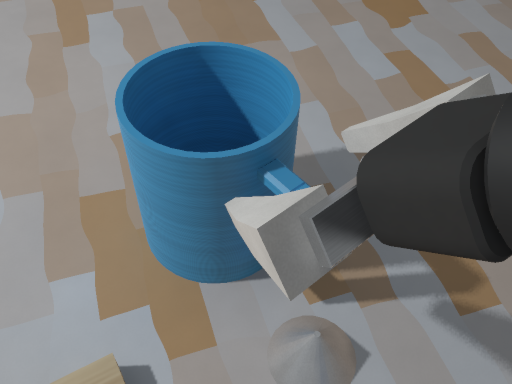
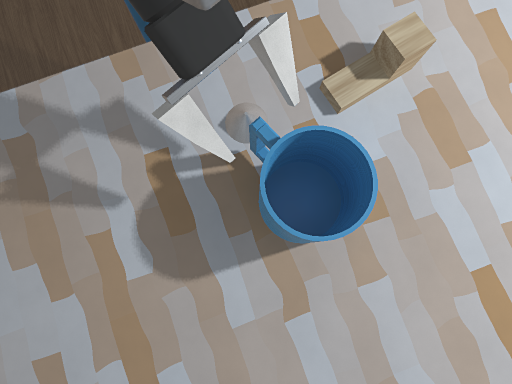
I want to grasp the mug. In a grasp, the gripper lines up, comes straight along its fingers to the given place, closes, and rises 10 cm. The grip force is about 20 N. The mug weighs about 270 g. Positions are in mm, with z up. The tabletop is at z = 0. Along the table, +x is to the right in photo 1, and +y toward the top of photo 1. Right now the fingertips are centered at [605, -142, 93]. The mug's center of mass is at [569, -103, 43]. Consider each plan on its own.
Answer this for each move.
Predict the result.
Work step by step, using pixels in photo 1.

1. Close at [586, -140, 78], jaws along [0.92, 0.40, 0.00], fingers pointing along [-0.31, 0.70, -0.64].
Open fingertips: [185, 211] and [310, 171]
Their height above the table: 78 mm
Way in: clear.
The fingers overlap it by 22 mm from their tips.
Width at the pads: 13 mm
Once gripped, the pads press on it head-on.
Weight: about 270 g
Center of mass: [220, 182]
The pads can hold that.
Answer: It's held firmly, and lifts cleanly.

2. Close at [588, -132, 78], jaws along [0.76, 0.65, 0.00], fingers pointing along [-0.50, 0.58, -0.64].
Open fingertips: [201, 210] and [303, 148]
Their height above the table: 78 mm
Way in: clear.
The fingers overlap it by 23 mm from their tips.
Width at the pads: 35 mm
Once gripped, the pads press on it head-on.
Weight: about 270 g
Center of mass: [220, 182]
The pads can hold that.
Answer: It's held firmly, and lifts cleanly.

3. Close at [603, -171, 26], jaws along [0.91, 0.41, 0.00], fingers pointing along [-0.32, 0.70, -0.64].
Open fingertips: [225, 331] and [337, 286]
Their height above the table: 26 mm
Way in: clear.
Between the pads: nothing. They close 13 mm short of it.
Answer: The fingers miss it, and close on air.

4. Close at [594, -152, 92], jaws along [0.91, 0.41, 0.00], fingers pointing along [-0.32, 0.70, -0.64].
Open fingertips: [200, 214] and [333, 170]
Their height above the table: 92 mm
Way in: clear.
The fingers overlap it by 2 mm from their tips.
They meet a corner or a slope.
That's too steep for friction to hold.
Answer: It slips out as the fingers close.

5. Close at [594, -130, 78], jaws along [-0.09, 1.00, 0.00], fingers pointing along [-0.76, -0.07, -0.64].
Open fingertips: [261, 130] and [275, 227]
Their height above the table: 78 mm
Way in: a finger hits the mug at [297, 89].
Answer: A finger hits the mug on the way in.

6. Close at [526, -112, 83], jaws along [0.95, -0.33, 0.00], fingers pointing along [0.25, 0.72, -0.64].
Open fingertips: [71, 123] and [186, 153]
Their height above the table: 83 mm
Way in: a finger hits the mug at [167, 153].
Answer: A finger hits the mug on the way in.
